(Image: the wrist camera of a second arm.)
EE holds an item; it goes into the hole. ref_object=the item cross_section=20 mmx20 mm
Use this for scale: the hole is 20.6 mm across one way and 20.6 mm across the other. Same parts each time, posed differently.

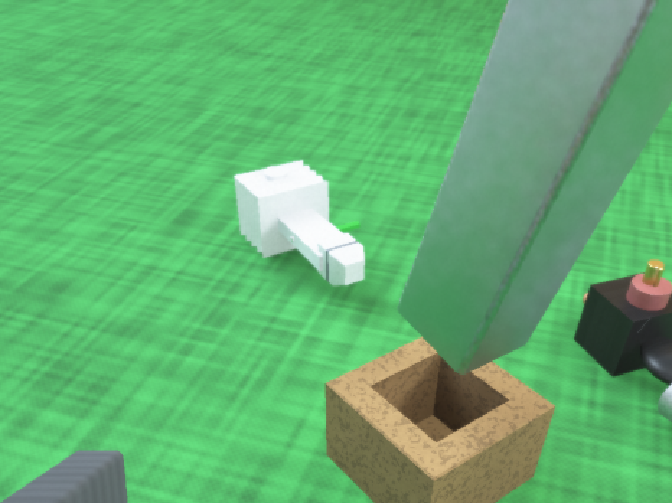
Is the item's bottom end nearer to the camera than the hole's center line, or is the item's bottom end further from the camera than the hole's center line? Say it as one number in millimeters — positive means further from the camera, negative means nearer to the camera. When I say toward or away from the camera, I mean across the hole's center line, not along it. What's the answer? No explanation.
5.0
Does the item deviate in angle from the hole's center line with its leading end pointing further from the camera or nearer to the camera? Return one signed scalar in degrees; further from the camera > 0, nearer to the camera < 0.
5
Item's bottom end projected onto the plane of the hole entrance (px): x=453, y=379

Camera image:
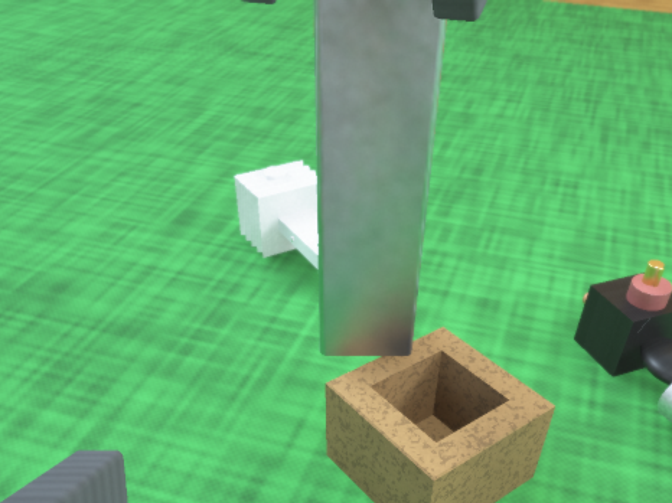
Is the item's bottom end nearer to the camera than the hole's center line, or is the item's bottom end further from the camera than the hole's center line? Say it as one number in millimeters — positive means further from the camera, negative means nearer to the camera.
17.2
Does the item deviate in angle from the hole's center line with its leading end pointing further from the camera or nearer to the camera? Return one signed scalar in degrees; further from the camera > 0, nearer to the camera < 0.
0
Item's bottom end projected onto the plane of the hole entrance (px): x=364, y=337

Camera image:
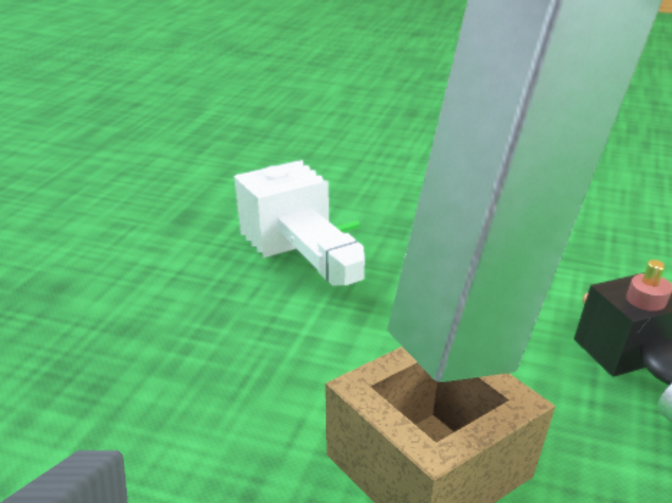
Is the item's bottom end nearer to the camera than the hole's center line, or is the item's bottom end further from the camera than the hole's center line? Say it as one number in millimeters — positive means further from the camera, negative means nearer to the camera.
1.5
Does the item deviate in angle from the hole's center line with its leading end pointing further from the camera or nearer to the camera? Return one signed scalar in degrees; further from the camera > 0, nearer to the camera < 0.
-10
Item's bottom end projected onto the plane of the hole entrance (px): x=445, y=389
